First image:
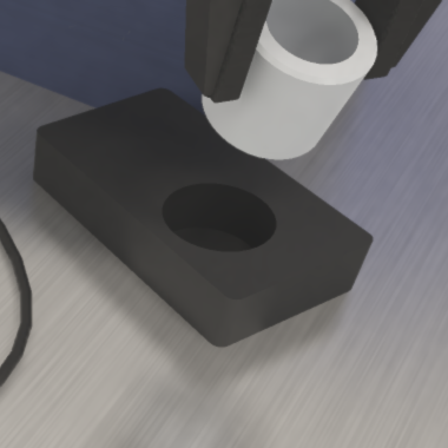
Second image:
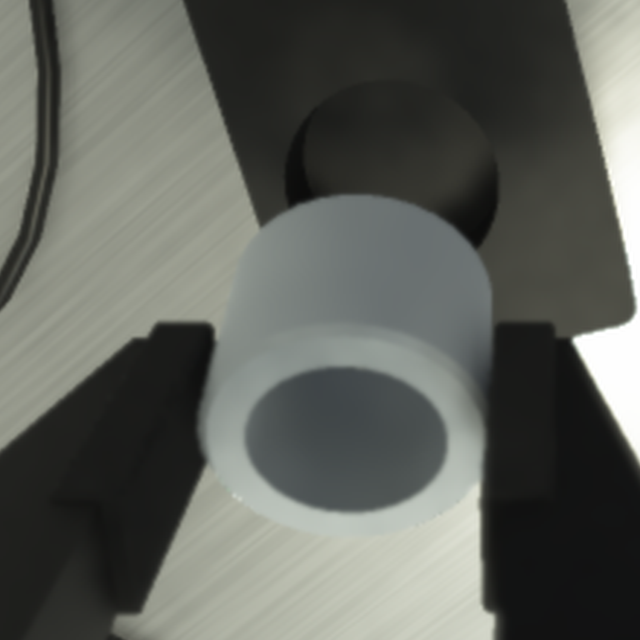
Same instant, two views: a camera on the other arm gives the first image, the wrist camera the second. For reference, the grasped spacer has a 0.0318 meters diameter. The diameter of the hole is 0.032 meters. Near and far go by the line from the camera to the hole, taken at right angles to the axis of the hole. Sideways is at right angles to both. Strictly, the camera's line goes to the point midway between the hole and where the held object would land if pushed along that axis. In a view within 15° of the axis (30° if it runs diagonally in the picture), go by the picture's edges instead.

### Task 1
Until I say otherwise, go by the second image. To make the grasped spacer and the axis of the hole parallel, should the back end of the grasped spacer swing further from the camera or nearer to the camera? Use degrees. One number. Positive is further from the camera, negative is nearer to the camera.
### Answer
-15

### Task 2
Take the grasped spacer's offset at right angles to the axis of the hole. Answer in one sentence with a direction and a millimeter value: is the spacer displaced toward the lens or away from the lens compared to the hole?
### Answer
It is displaced 4.6 mm away from the lens.

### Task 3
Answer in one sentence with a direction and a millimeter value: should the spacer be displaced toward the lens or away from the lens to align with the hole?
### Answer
It should be displaced 4.6 mm toward the lens.
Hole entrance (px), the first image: (218, 216)
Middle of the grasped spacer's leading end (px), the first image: (263, 108)
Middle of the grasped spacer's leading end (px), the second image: (363, 302)
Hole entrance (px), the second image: (392, 186)
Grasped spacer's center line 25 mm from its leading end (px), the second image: (347, 443)
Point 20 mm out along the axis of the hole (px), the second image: (374, 224)
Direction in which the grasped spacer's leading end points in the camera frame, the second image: [-0.07, -0.59, 0.81]
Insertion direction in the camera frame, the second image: [-0.02, -0.31, 0.95]
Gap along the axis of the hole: 35.7 mm
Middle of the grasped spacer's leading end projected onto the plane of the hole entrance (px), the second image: (397, 220)
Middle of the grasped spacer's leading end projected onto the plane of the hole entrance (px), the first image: (229, 227)
